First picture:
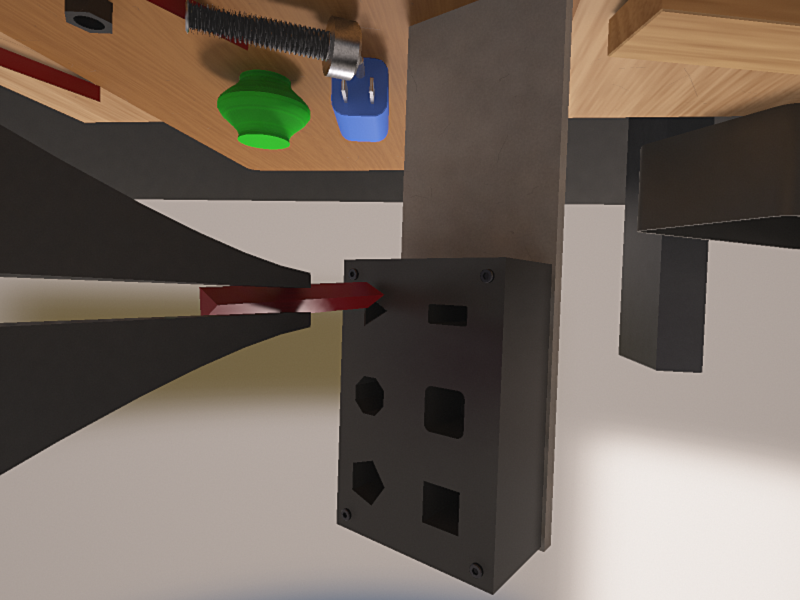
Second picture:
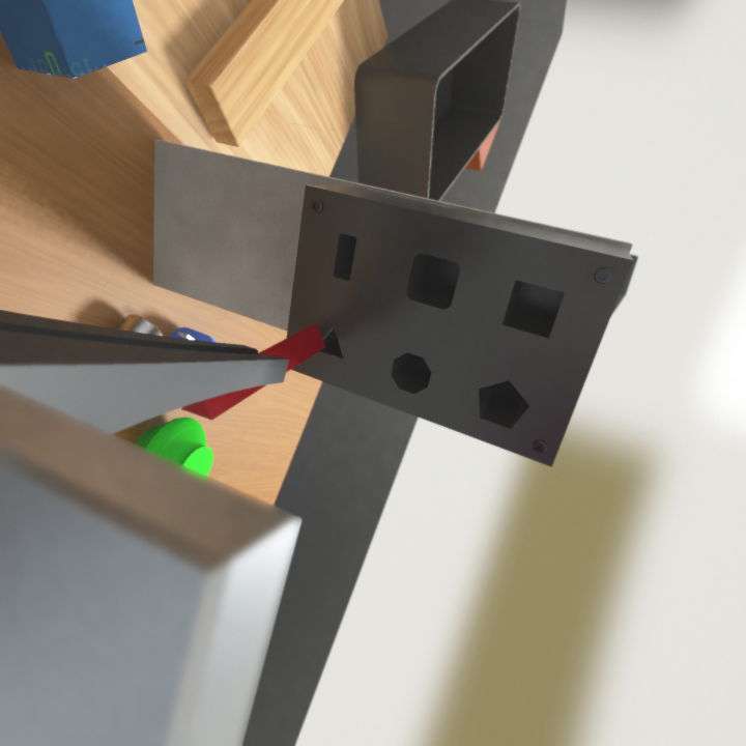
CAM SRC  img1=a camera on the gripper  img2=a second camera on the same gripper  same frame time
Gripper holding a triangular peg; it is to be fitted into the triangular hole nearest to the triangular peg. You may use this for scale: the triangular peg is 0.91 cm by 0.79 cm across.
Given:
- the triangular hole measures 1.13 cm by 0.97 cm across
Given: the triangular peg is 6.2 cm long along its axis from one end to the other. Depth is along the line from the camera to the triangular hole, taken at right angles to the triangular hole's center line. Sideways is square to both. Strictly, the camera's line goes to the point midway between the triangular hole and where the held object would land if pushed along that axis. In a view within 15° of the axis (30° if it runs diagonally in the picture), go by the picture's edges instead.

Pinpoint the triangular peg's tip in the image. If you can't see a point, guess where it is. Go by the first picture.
(372, 294)

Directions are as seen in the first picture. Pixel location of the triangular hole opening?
(371, 309)

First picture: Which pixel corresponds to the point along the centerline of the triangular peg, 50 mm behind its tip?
(248, 302)

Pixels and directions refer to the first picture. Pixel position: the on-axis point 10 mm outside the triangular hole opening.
(352, 310)

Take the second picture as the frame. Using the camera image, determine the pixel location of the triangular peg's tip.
(314, 337)

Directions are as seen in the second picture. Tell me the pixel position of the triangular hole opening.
(330, 345)

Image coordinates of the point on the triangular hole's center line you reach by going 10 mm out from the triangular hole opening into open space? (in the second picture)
(316, 353)

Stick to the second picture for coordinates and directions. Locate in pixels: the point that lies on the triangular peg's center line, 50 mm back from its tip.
(227, 387)

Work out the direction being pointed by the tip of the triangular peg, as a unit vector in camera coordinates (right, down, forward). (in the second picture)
[0.37, -0.31, 0.88]

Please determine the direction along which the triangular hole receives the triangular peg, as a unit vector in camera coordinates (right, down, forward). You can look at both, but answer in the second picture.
[0.41, -0.29, 0.86]

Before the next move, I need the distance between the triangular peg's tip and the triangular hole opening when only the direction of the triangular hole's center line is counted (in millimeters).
2.4 mm

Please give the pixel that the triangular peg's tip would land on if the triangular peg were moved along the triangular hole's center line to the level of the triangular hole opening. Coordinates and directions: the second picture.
(318, 335)

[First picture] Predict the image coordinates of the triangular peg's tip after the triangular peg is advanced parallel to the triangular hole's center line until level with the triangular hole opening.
(377, 294)

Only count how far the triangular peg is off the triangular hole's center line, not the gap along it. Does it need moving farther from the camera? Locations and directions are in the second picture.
No.

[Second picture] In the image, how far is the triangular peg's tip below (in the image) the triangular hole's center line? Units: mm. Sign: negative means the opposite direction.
-5.2

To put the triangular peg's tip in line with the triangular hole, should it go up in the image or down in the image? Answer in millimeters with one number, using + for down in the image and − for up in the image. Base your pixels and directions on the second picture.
5.2

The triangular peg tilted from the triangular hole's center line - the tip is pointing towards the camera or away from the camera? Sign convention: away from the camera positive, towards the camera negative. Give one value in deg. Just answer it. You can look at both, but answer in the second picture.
2

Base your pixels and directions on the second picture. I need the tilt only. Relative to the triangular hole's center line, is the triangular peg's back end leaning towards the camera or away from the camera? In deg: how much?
towards, 2°

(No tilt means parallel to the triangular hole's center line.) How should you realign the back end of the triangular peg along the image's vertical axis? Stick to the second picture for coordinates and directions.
Tilt it up

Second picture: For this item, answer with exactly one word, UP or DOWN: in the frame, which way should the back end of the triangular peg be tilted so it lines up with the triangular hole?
UP

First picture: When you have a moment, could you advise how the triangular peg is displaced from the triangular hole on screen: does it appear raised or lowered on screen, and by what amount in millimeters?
Raised, 5.2 mm
